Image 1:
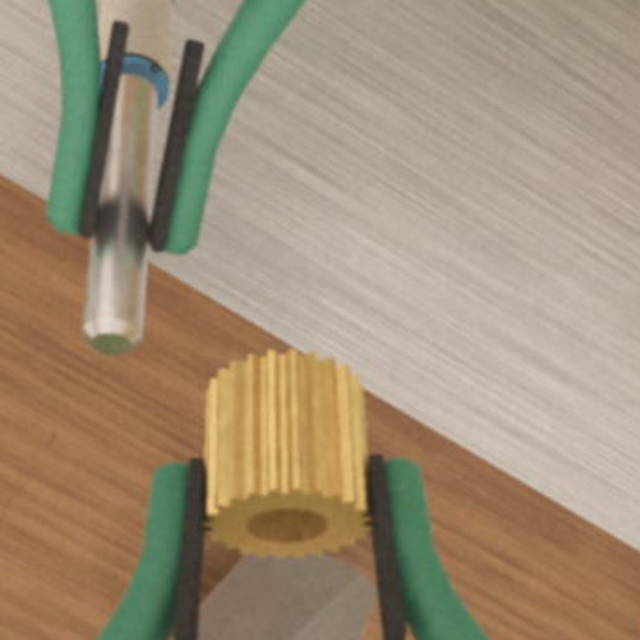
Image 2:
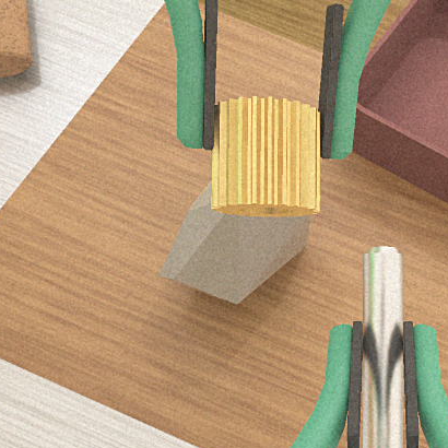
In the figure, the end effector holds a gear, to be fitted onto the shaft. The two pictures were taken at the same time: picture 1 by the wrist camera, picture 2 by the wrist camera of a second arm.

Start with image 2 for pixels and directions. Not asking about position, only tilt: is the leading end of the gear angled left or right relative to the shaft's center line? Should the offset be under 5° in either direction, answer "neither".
neither

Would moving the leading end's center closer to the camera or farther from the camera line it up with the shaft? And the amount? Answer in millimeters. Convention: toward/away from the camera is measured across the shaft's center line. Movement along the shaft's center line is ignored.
Farther, 3.6 mm

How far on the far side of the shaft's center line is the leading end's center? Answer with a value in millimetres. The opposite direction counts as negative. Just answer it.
-3.6
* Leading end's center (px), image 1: (284, 393)
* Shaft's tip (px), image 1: (111, 344)
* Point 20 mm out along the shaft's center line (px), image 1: (102, 457)
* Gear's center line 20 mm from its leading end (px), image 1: (287, 510)
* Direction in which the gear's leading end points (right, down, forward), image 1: [-0.01, -0.87, 0.49]
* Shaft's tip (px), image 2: (382, 247)
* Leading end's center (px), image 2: (266, 210)
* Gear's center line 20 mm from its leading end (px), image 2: (267, 123)
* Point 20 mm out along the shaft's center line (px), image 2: (382, 163)
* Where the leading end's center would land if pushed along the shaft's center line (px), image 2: (266, 245)
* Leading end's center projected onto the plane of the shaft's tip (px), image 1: (284, 351)
